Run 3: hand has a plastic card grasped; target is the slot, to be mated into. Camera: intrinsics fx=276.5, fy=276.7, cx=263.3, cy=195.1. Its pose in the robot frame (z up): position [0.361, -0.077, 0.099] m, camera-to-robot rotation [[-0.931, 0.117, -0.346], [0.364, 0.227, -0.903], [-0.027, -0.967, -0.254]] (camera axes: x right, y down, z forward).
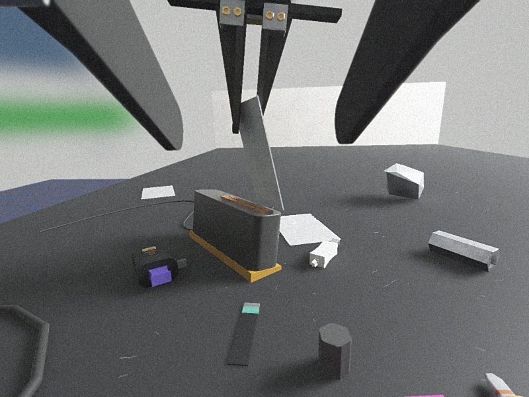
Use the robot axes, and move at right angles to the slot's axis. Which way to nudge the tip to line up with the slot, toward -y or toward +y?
-y
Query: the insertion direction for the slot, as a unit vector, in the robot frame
[0.13, 0.04, -0.99]
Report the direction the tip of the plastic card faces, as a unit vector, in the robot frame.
[-0.20, 0.05, -0.98]
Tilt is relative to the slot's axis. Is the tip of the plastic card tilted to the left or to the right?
The tip is tilted to the right.
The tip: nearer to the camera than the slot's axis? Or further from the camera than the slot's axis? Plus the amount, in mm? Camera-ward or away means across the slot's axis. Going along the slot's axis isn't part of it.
Can't tell exactly from this view: probably between 6.0 mm nearer and 12.0 mm further. A closer look or another angle would help.
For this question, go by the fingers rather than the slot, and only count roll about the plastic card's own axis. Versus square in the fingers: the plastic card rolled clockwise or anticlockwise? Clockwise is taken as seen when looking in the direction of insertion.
anticlockwise
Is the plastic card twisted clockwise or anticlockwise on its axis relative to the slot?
clockwise
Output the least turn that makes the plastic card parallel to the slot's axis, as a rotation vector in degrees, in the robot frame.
[-1, -19, -1]
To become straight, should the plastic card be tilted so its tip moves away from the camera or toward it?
It should be tilted so its tip moves toward the camera.
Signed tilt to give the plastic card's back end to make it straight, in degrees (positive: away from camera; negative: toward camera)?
+6.2°
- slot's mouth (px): (244, 202)
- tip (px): (268, 203)
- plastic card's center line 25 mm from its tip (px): (262, 176)
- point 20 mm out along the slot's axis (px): (246, 179)
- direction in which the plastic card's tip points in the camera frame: [0.23, 0.94, 0.27]
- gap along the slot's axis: 1.0 mm
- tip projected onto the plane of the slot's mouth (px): (268, 204)
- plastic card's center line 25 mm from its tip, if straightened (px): (271, 174)
